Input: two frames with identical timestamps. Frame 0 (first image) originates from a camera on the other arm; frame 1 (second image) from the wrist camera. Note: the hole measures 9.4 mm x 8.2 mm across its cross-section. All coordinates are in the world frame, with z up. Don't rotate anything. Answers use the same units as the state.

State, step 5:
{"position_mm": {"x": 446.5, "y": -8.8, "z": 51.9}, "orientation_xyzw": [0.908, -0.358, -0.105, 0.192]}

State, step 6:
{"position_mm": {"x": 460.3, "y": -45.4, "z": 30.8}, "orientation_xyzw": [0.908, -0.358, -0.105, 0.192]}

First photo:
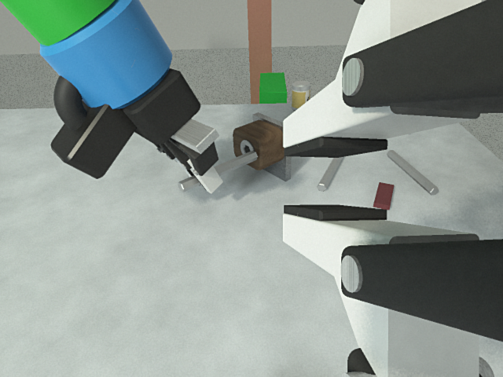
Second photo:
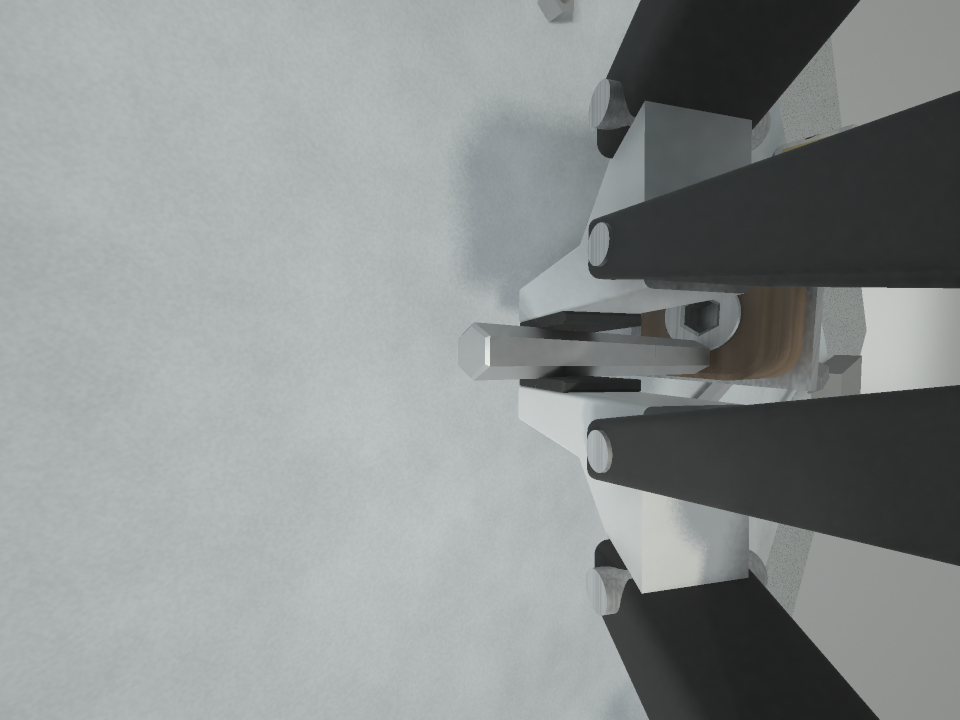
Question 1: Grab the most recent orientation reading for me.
[0.908, -0.358, -0.105, 0.192]
